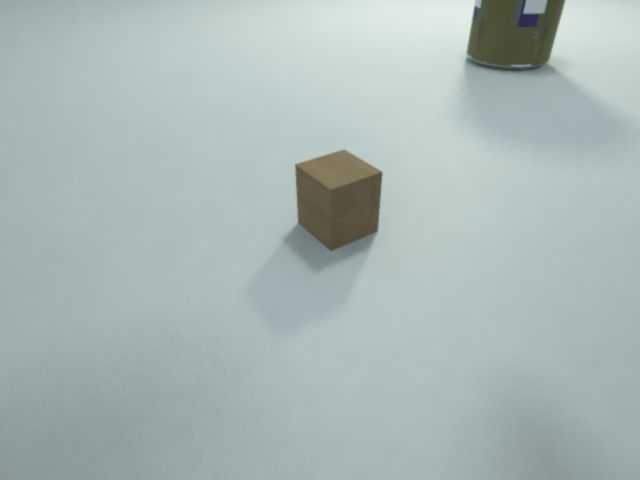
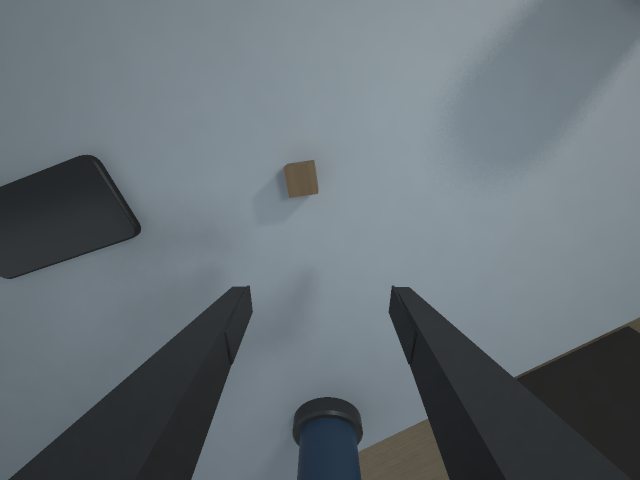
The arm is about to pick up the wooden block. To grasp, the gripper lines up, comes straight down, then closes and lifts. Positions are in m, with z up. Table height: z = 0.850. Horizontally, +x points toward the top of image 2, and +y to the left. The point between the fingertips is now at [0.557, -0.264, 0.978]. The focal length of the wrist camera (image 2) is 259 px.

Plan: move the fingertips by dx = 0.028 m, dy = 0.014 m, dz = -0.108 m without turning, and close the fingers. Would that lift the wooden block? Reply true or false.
true

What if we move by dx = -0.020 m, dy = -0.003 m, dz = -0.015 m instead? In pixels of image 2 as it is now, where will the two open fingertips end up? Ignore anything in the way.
[266, 314] and [384, 314]
